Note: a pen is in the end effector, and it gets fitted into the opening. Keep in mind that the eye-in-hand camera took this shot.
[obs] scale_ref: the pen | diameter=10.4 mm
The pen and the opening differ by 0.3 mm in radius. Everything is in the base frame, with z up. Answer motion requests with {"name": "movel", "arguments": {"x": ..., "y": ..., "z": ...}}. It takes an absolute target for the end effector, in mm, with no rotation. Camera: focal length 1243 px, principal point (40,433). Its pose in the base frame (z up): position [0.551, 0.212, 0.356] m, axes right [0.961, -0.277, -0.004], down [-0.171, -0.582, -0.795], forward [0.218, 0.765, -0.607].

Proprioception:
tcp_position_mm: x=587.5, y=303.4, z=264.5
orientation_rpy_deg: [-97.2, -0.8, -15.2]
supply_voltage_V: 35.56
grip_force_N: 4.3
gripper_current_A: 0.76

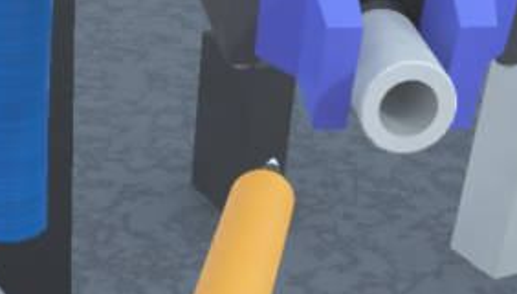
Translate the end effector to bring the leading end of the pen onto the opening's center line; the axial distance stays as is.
{"name": "movel", "arguments": {"x": 613.3, "y": 293.7, "z": 265.5}}

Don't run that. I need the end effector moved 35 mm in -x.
{"name": "movel", "arguments": {"x": 552.5, "y": 303.4, "z": 264.5}}
